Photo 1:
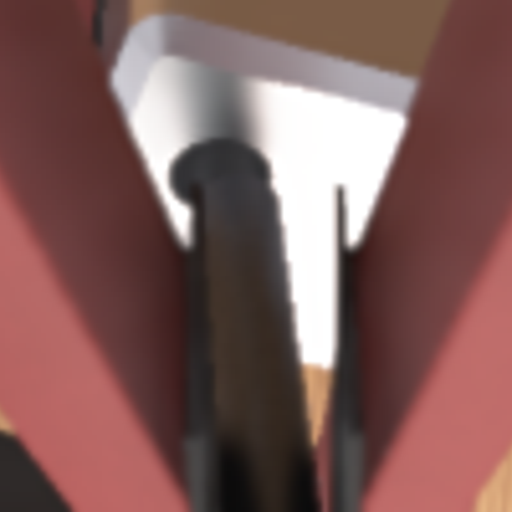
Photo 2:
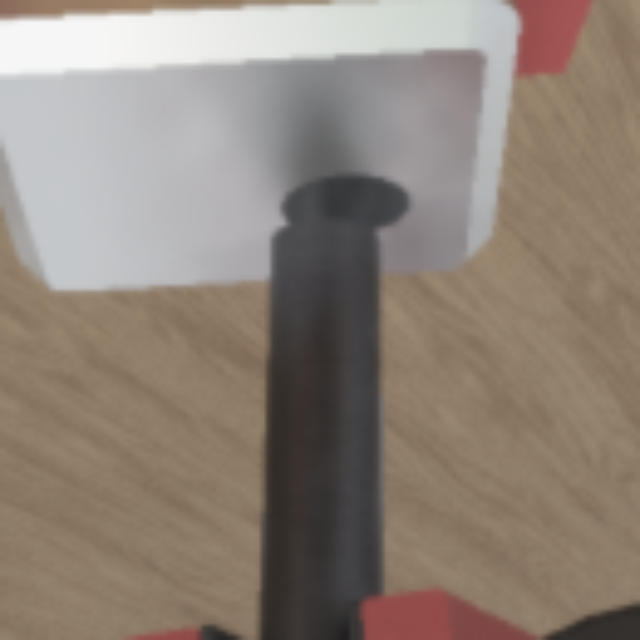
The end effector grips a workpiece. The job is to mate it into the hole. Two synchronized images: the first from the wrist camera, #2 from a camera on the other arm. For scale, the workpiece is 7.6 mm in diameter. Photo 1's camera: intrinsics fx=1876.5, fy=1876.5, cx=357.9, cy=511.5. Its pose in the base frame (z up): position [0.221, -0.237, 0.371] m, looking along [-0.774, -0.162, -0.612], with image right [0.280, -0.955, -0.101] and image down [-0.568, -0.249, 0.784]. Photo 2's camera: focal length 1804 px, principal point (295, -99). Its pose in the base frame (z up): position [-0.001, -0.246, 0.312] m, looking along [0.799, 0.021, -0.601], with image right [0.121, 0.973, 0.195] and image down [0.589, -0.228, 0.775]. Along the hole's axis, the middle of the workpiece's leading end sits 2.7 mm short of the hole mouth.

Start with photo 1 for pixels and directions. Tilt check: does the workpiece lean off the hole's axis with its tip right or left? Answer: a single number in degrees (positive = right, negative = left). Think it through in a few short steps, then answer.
Tip at (237, 208)
20 mm back along its center line: (258, 394)
If it were straight, that would be at (239, 394)
The difference has a component of 18.6 px right
At about 13.01 px/mm, that's 18.6 / 13.01 = 1.4 mm
Its rear end leans asin(1.4 / 20) = 4° that way, so its tip points left
Final answer: -4
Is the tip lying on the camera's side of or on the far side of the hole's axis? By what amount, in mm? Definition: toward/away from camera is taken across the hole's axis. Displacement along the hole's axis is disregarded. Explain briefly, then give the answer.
Photo 1: tip at (237, 208), hole at (220, 178)
Photo 2: tip at (326, 242), hole at (345, 206)
Let g be the gap along the axis, d the offset away from photo 1's camera, and s the offset to the right in photo 1
s ≈ 1.4 mm
In photo 1 it looks 2.4 mm out along the axis: 0.7 g + 0.72 d = 2.4
In photo 2 it looks 2.3 mm out along the axis: 0.89 g - 0.43 d + 0.13 s = 2.3
Solving: g = 2.7 mm, d = 0.7 mm
Final answer: 0.7 mm to the far side
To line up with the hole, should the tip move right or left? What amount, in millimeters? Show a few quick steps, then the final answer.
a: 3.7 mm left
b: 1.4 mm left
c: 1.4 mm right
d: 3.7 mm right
Tip at (237, 208), hole at (220, 178)
Gap along the axis ≈ 2.7 mm
Pushed straight in, it lands at (237, 184)
Its miss has a component of 16.7 px right
Scale that way ≈ 11.95 px/mm
Offset = 16.7 / 11.95 = 1.4 mm
Final answer: b
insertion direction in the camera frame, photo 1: [-0.04, -0.81, 0.58]
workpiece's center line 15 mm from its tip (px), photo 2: (323, 460)
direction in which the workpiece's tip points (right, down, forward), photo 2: [0.02, -0.82, 0.58]
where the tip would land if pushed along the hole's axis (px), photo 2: (323, 206)
